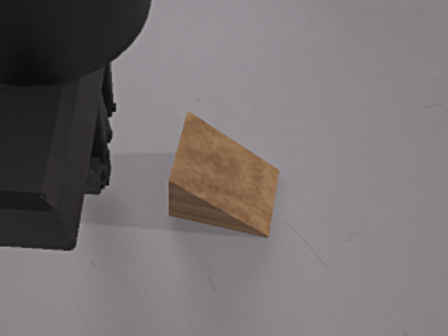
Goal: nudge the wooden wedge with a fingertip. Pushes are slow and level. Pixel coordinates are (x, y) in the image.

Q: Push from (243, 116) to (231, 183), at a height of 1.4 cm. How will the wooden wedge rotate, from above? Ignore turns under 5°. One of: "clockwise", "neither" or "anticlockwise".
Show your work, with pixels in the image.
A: In the image, it goes mostly down.
The center of mass is at (212, 179).
The push's line passes right of the center of mass.
Pushing down, right of the center of mass, turns it clockwise.
Answer: clockwise
